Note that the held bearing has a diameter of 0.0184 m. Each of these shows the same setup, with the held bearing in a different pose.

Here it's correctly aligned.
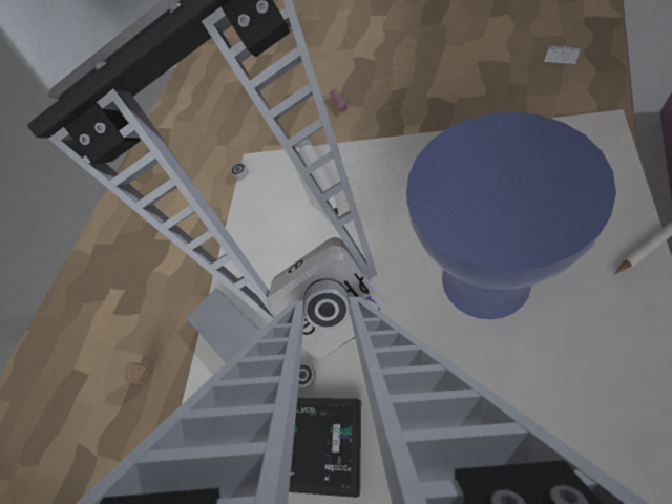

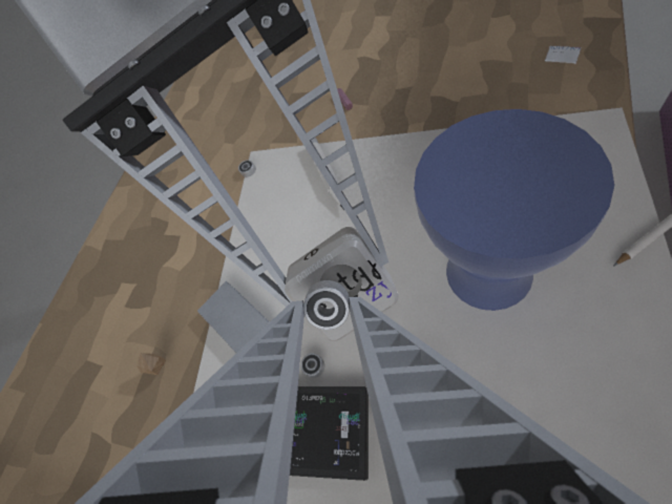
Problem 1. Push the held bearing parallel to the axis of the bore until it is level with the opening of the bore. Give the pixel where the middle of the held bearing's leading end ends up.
[326, 287]

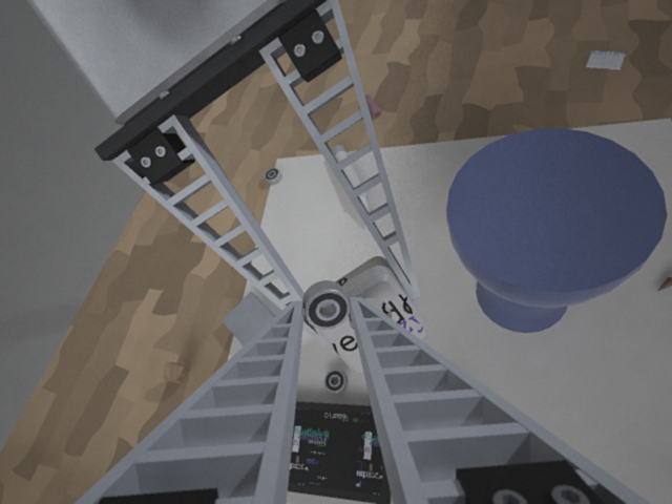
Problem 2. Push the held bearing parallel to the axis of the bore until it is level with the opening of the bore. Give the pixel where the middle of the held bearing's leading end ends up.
[324, 297]

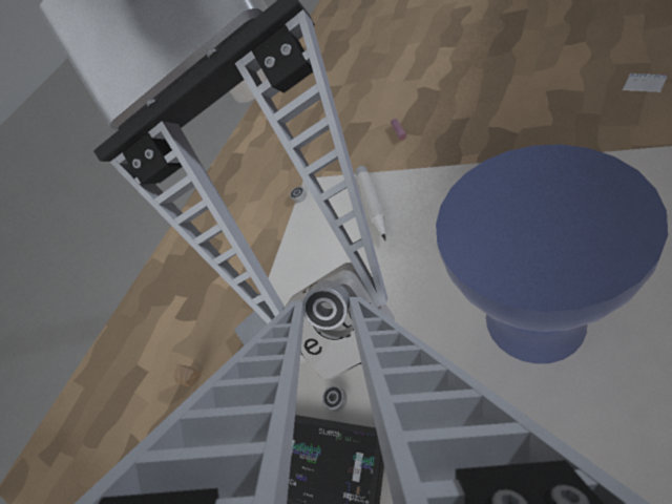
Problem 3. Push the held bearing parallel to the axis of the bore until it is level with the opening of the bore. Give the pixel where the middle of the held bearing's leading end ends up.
[329, 298]

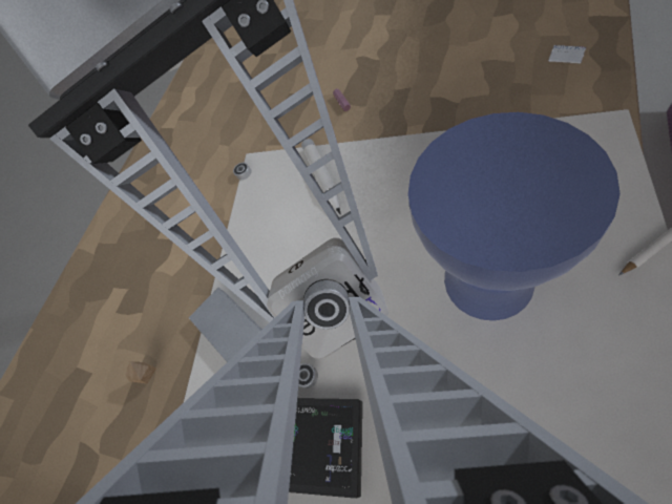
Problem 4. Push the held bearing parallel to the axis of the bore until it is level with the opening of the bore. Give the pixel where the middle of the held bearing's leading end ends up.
[326, 299]

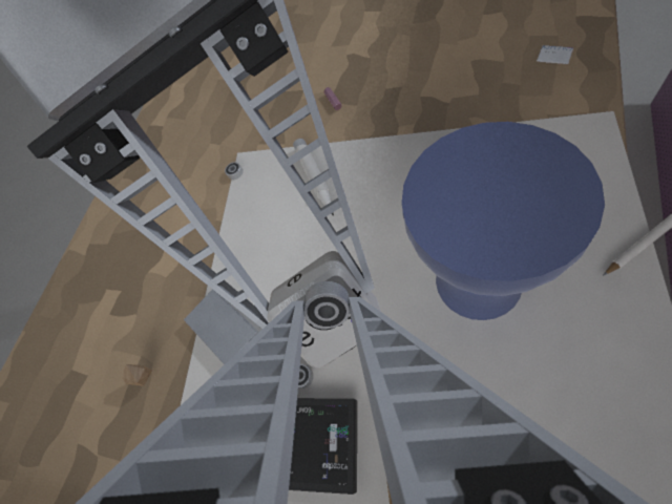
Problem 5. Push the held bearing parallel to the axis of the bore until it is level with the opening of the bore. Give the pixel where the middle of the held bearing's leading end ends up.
[326, 294]

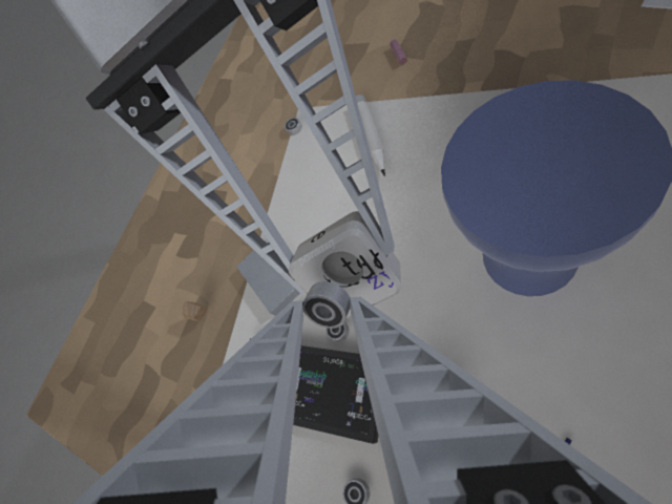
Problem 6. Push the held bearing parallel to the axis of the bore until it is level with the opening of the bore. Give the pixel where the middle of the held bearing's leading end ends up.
[335, 275]

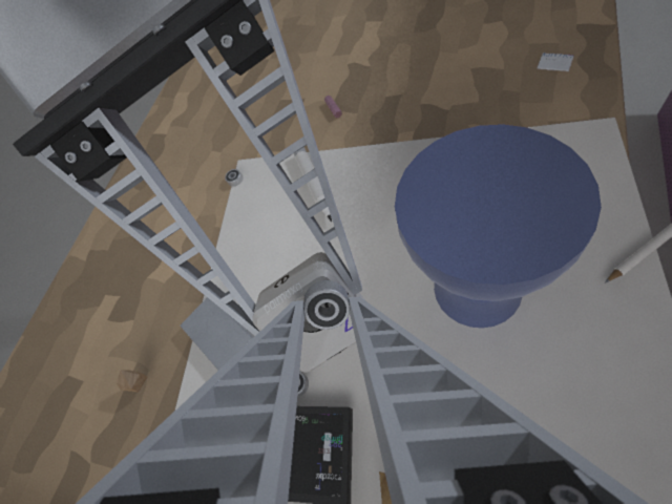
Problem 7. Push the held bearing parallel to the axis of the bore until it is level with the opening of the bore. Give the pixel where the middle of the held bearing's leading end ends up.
[326, 299]
